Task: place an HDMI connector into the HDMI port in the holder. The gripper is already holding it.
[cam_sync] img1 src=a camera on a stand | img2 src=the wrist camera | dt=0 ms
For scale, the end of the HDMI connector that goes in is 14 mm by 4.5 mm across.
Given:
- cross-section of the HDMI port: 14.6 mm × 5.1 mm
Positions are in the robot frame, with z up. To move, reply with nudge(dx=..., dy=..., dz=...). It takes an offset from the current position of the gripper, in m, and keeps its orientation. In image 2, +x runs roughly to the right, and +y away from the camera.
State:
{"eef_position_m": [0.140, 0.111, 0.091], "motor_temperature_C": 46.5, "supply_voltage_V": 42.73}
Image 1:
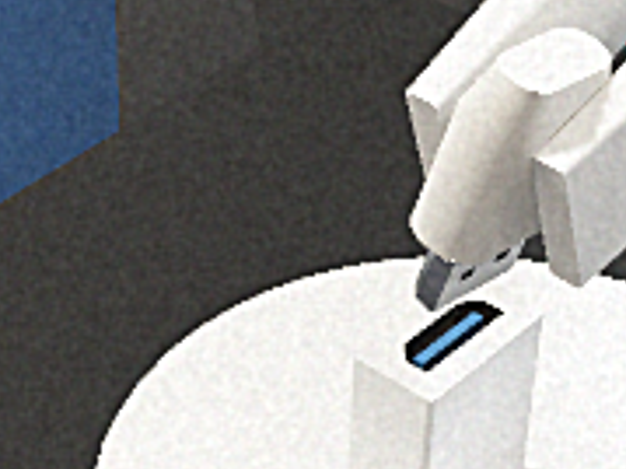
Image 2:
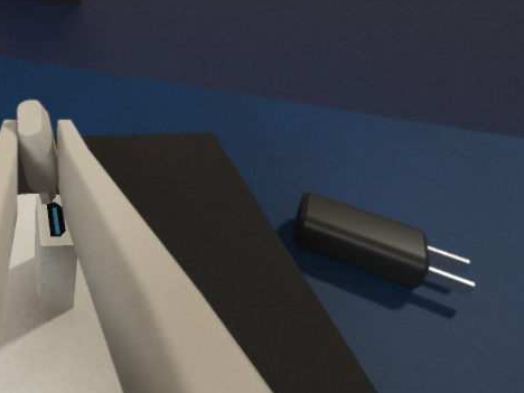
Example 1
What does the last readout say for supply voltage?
42.73 V

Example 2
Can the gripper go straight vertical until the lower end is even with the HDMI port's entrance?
nudge(dx=0.000, dy=0.000, dz=-0.011)

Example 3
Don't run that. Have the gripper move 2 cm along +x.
nudge(dx=0.020, dy=0.000, dz=0.000)
